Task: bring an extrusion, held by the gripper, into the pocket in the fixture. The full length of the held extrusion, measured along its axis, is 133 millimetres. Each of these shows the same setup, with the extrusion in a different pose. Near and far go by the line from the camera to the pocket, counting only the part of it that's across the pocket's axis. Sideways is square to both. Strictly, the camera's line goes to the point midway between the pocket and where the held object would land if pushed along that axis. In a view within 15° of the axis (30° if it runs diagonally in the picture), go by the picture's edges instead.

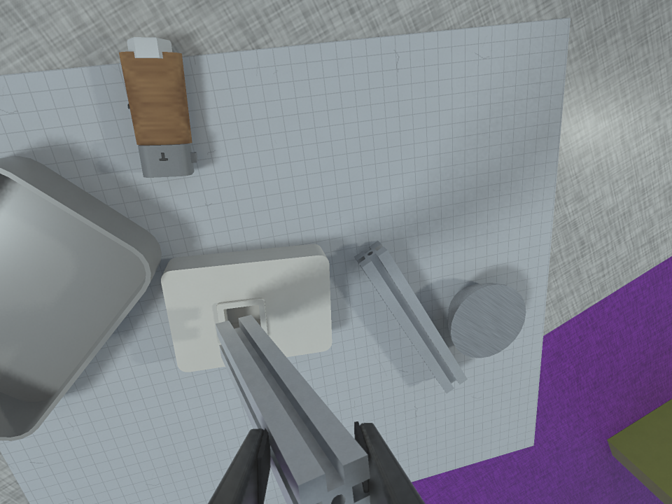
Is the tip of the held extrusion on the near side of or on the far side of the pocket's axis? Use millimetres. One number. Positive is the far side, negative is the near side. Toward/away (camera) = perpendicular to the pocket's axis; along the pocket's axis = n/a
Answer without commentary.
-3.9
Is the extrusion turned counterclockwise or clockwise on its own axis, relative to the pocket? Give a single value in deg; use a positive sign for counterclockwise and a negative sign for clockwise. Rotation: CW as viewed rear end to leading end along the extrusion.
+2
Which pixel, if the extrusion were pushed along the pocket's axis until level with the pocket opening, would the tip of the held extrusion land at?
(236, 316)

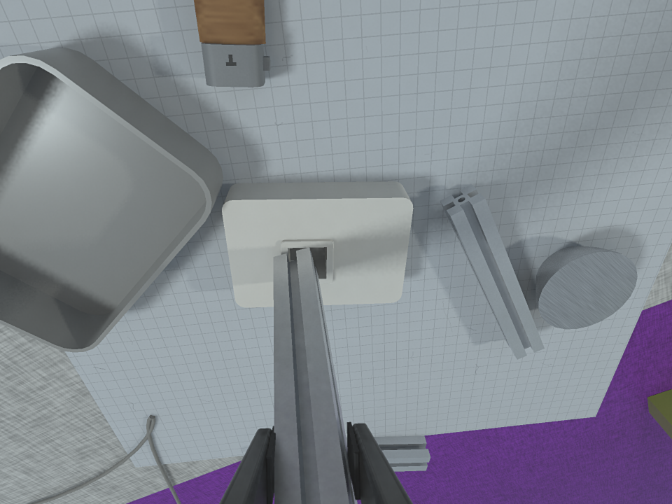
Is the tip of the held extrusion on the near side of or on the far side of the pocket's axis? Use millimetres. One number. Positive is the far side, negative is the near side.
+0.7
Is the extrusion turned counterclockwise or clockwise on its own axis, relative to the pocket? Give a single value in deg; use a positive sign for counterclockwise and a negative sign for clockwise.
+14
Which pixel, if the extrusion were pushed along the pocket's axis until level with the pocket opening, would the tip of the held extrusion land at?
(296, 264)

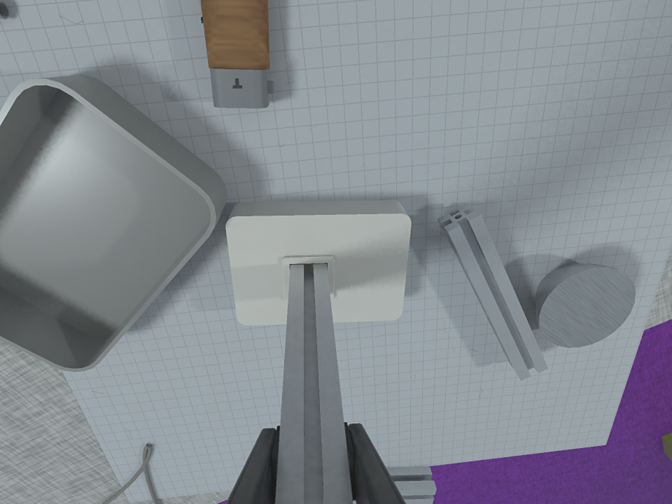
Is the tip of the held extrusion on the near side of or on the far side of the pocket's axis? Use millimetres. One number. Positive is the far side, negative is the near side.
0.0
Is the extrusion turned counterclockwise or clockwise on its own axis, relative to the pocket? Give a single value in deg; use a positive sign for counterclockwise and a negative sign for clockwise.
0
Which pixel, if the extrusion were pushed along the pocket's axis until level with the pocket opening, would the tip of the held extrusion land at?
(308, 279)

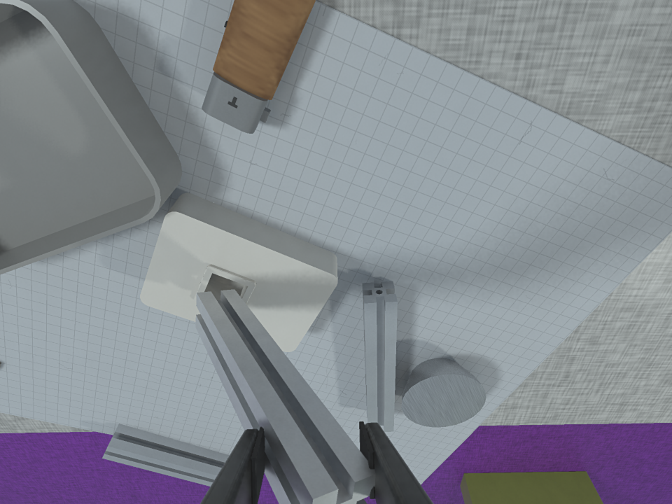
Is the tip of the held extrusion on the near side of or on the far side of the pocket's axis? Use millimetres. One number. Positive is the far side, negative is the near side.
-1.0
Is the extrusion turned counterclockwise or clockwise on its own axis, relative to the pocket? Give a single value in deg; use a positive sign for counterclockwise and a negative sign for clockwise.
+15
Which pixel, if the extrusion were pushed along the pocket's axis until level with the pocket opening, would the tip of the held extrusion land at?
(221, 290)

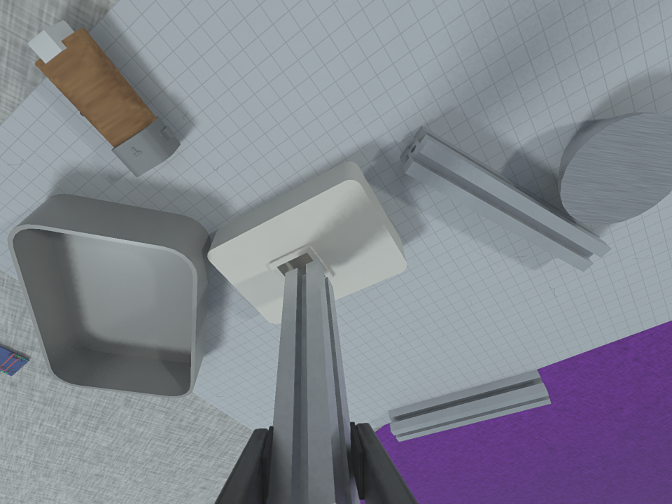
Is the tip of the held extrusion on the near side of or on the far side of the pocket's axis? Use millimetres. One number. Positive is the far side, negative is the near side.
-3.4
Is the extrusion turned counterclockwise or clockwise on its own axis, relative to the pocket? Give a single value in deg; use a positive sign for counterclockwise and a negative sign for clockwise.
-6
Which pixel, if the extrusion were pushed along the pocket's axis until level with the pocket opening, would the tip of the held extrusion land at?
(310, 268)

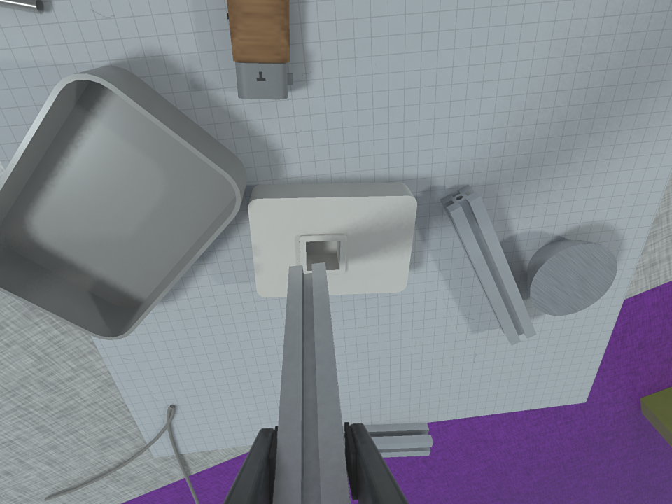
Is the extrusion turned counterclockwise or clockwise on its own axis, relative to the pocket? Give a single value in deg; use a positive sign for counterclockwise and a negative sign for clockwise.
+6
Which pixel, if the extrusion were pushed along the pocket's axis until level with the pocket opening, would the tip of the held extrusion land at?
(308, 257)

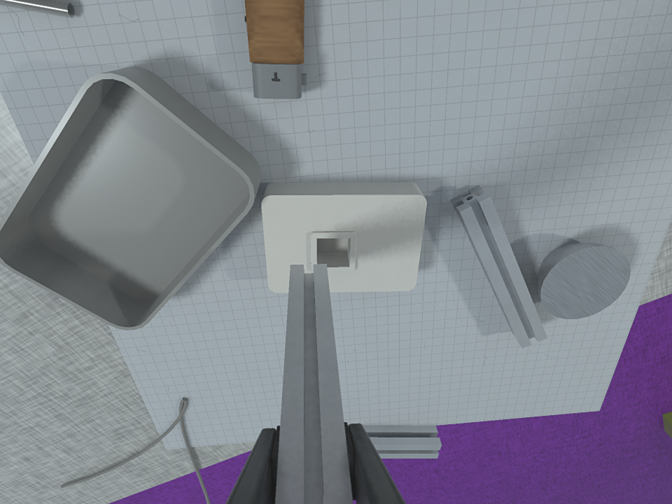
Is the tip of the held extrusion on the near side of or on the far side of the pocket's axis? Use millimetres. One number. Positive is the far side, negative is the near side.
-0.4
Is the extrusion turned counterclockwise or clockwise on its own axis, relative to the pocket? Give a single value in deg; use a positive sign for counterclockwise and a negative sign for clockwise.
0
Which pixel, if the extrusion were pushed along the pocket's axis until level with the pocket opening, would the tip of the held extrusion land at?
(309, 253)

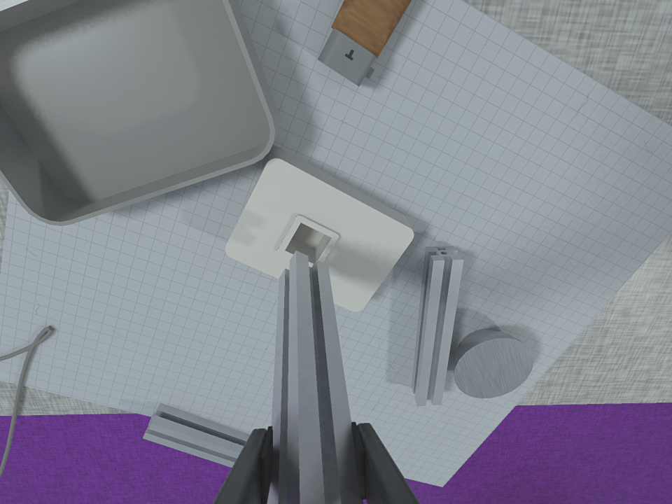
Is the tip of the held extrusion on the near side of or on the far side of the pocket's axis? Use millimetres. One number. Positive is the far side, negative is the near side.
+4.5
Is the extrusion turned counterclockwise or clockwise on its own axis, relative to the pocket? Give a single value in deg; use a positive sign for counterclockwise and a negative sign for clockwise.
-1
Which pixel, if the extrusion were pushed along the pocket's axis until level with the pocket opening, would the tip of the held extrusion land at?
(304, 250)
